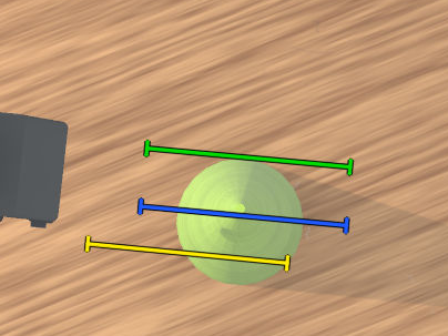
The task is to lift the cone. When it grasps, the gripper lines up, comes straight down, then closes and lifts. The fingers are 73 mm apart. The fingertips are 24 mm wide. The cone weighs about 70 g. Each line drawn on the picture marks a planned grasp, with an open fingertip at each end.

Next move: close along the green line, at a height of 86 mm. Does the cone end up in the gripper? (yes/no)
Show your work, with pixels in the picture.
Open fingertips: (146, 148) and (350, 167)
Way in: clear.
Between the pads: nothing. They close 3 mm to the side of it.
Answer: no
